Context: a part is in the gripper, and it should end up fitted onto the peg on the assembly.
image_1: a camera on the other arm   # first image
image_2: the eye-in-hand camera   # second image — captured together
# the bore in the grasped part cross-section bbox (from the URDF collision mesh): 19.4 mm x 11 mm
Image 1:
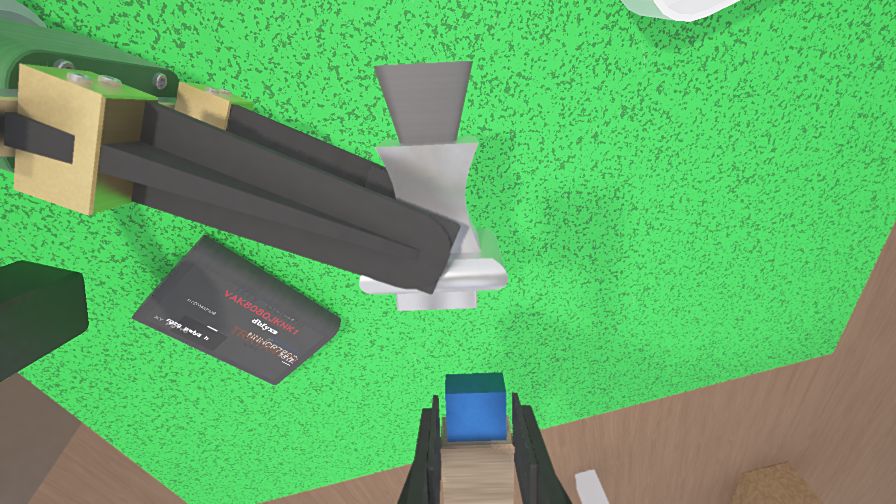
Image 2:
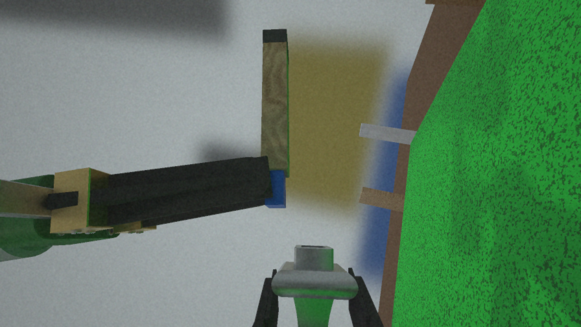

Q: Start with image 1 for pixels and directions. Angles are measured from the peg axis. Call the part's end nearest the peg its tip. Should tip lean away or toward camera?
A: toward
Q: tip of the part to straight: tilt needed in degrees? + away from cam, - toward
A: -3°
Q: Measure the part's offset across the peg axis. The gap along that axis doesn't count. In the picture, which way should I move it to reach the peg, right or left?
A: right
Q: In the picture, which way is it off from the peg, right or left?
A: left
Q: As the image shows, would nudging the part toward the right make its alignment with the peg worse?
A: No
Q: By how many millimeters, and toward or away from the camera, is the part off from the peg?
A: 18.8 mm away from the camera.
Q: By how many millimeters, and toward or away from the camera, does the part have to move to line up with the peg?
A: 18.8 mm toward the camera.
